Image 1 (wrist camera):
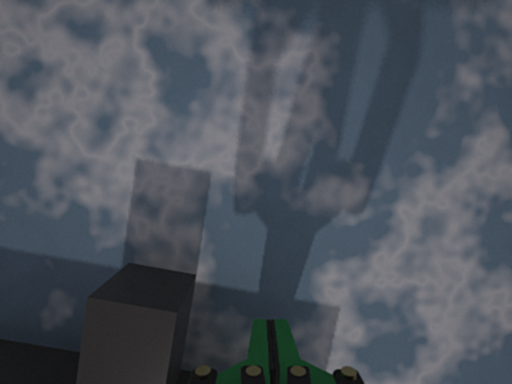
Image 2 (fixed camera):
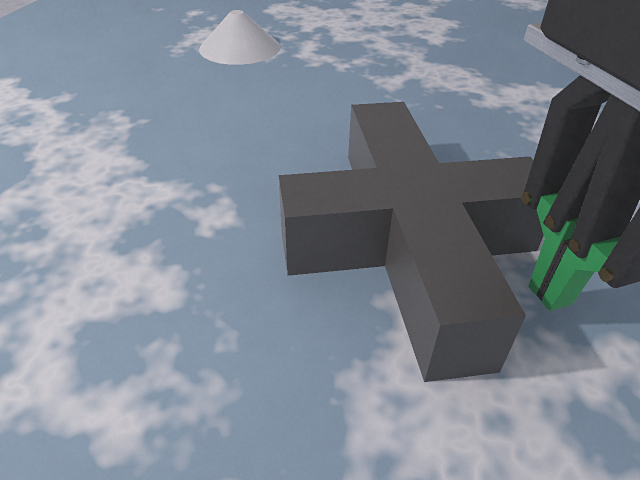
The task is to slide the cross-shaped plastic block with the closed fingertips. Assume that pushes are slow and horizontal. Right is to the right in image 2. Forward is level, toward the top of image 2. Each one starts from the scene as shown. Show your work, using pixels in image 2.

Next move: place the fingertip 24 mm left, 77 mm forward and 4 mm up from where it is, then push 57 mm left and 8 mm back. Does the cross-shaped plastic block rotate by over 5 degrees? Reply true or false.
Center of mass: (412, 214)
Path: (456, 178) to (347, 186)
Looking along the push, its line passes 29 mm right of the center of mass.
Pushing on the right turns it counterclockwise.
Answer: true

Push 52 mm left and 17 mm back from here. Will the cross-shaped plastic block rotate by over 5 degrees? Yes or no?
Center of mass: (412, 214)
Path: (550, 295) to (432, 328)
Looking along the push, its line passes 57 mm left of the center of mass.
Pushing on the left turns it clockwise.
Answer: Yes
